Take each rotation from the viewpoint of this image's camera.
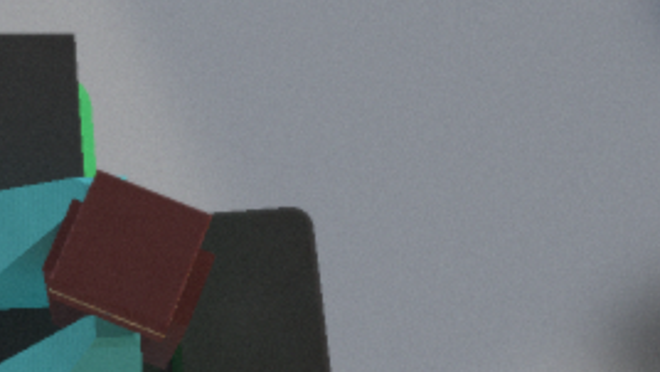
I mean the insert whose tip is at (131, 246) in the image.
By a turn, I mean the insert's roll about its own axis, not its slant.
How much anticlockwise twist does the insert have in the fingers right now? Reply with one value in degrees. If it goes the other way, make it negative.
-27
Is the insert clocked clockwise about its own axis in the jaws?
Yes
